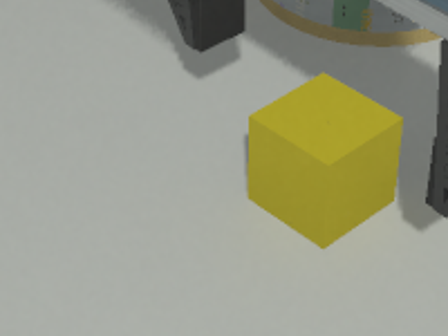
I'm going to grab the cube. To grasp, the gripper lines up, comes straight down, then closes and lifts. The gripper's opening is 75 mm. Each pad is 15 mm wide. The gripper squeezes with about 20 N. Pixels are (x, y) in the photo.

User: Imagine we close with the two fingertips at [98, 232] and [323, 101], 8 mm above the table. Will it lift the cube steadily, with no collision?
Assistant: No
